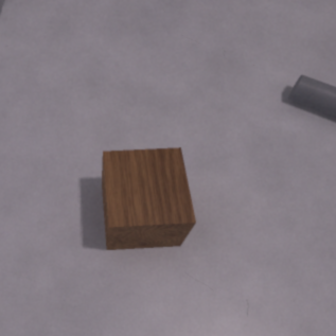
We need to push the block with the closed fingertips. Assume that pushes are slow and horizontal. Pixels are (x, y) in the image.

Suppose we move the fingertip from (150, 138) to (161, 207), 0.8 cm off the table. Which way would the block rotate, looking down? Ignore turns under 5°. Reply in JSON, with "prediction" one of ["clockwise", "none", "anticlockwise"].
{"prediction": "clockwise"}
